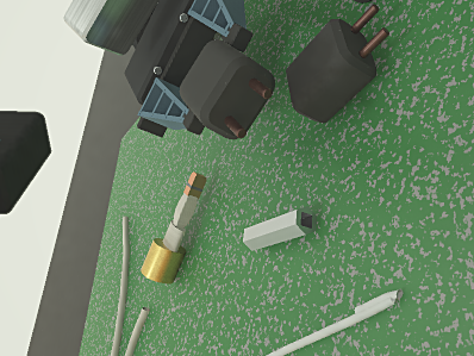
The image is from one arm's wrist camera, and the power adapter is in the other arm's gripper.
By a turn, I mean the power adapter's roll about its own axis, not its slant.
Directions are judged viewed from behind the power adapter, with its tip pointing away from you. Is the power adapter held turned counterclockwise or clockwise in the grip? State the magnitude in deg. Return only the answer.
5.3 deg counterclockwise

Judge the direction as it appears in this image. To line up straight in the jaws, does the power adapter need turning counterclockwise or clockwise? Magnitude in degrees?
5.3 deg counterclockwise

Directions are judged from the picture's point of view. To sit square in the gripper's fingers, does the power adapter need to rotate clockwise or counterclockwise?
Counterclockwise
